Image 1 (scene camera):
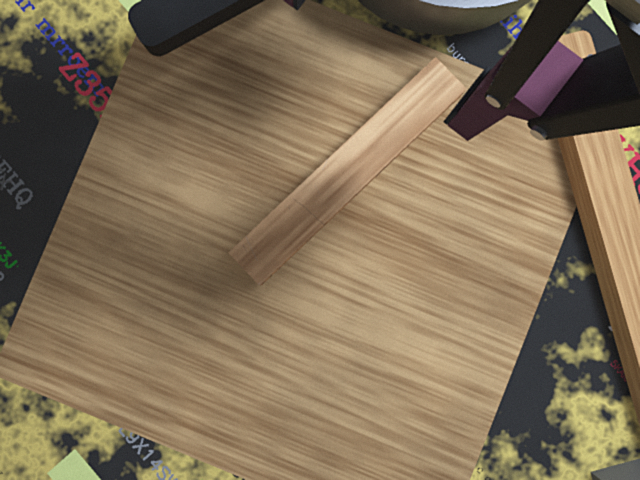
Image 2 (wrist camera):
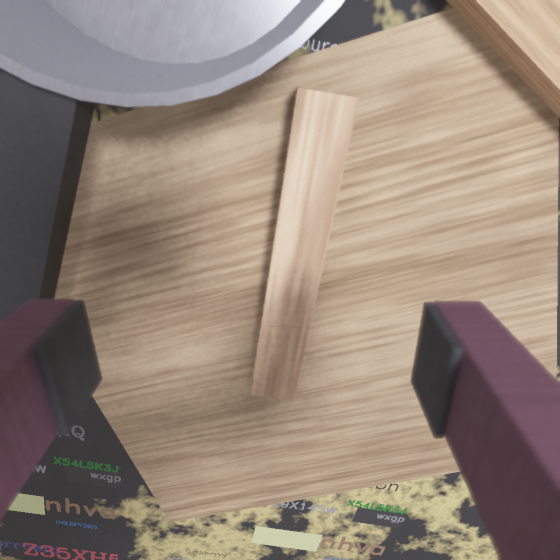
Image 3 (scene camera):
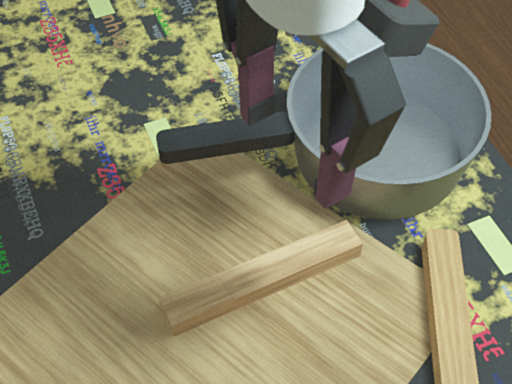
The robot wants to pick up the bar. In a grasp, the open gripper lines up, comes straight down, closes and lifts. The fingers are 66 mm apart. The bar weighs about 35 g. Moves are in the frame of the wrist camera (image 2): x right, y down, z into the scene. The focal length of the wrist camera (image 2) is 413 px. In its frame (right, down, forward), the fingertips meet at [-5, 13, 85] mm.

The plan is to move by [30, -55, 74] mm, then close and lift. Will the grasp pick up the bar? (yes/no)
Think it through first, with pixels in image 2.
Open fingertips: [257, 169] and [429, 169]
Their height above the table: 24 mm
Way in: clear.
Between the pads: nothing. They close 7 mm short of it.
Answer: no
